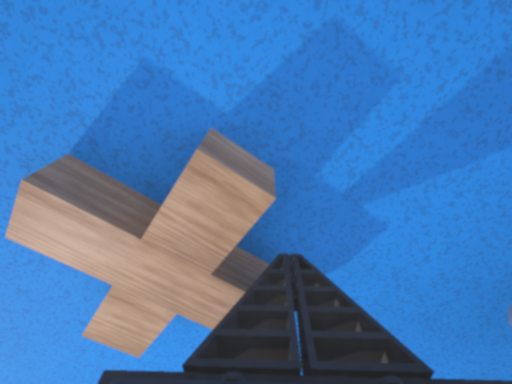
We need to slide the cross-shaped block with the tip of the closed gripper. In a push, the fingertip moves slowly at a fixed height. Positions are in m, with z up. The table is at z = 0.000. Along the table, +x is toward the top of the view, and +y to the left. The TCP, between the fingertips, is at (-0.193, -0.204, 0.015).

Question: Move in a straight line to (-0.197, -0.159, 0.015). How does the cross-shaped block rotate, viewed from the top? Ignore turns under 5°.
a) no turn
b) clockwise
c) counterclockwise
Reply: a

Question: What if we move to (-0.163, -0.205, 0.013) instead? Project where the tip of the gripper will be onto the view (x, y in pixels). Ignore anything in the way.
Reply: (295, 196)
